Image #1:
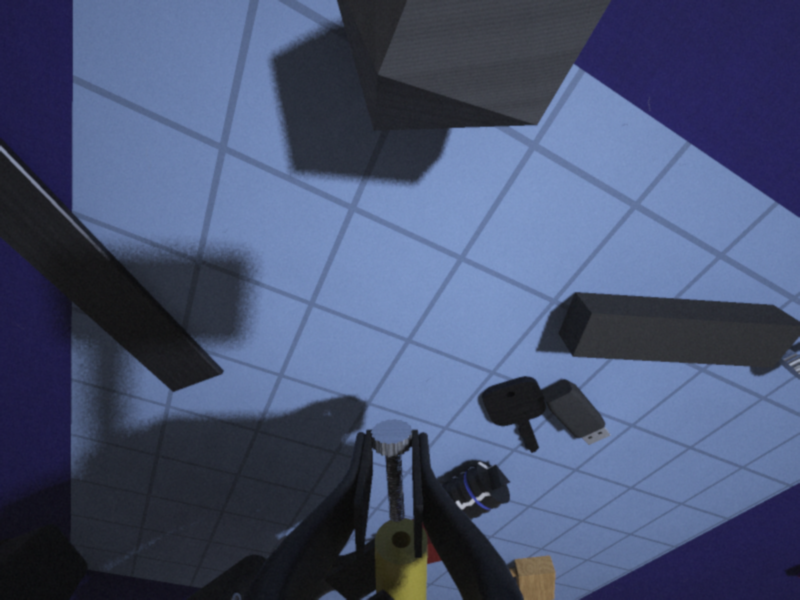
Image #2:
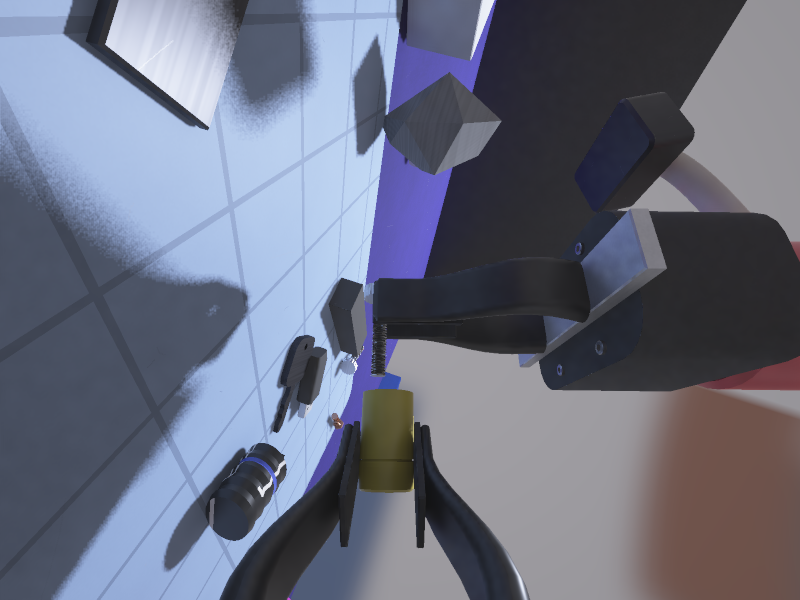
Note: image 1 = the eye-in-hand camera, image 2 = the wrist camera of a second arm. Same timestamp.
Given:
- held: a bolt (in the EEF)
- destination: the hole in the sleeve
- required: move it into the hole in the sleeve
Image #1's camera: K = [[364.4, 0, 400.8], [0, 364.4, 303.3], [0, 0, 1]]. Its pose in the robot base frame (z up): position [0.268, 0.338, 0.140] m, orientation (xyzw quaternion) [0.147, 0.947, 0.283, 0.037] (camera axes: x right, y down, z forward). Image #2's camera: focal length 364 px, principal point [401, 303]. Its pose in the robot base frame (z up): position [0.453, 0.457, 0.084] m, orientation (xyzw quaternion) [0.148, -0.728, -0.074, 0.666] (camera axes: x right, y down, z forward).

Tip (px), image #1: [397, 516]
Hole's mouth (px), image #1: [401, 539]
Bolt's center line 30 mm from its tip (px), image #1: [392, 447]
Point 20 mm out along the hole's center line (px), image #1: [401, 494]
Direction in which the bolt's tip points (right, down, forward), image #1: [0.05, 0.96, 0.26]
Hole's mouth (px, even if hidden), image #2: [388, 393]
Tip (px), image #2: [378, 375]
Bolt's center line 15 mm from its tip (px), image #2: [379, 338]
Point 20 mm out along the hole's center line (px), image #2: [389, 343]
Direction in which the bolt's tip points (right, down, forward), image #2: [-0.02, 0.93, -0.35]
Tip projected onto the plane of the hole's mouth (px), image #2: [377, 392]
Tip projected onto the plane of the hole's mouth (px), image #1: [397, 529]
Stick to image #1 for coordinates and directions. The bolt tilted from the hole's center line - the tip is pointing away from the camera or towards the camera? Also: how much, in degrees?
0 deg
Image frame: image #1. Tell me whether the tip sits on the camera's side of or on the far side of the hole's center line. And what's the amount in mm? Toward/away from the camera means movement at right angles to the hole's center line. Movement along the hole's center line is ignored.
Far side, 4.1 mm
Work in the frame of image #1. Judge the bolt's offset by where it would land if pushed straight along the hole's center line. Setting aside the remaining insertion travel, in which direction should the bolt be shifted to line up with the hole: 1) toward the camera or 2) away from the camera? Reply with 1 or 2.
1
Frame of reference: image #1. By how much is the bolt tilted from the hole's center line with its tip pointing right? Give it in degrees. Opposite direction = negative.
3
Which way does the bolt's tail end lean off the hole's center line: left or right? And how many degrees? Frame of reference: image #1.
Left, 3 deg
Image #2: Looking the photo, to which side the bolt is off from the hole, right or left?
Left
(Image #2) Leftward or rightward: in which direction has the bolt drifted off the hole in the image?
Leftward
